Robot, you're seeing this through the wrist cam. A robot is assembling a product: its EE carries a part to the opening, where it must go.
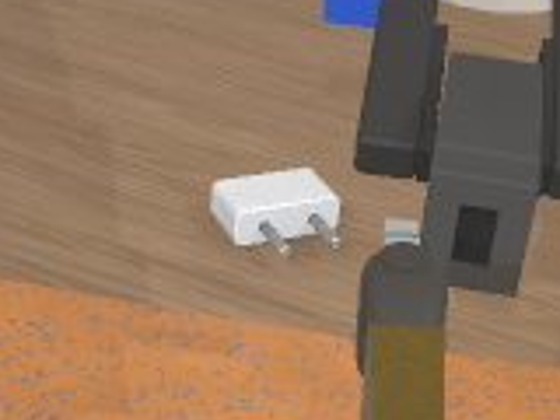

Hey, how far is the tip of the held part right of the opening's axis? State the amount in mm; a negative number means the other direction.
-10.2

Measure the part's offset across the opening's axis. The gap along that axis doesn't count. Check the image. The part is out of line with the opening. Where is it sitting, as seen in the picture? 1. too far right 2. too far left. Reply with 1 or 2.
2

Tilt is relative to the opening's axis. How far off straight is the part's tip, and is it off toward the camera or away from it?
4.5°, away from the camera

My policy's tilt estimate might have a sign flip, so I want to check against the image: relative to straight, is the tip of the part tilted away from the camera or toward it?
The tip is tilted away from the camera.

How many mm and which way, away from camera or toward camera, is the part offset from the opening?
11.4 mm toward the camera.

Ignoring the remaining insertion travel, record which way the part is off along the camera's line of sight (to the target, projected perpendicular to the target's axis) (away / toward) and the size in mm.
Toward, 11.4 mm

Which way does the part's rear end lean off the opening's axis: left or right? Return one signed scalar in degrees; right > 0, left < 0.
+7.0

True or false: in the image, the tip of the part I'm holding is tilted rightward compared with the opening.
False

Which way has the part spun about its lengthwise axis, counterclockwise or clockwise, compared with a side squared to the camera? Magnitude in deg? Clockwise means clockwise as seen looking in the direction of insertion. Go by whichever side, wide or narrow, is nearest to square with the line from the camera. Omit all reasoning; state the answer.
clockwise, 5.6°
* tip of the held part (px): (399, 247)
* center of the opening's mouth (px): (474, 236)
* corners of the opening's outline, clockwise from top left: (461, 205), (497, 211), (486, 266), (451, 261)
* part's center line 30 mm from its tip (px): (402, 393)
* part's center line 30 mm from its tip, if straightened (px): (368, 405)
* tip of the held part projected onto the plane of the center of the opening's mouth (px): (415, 164)
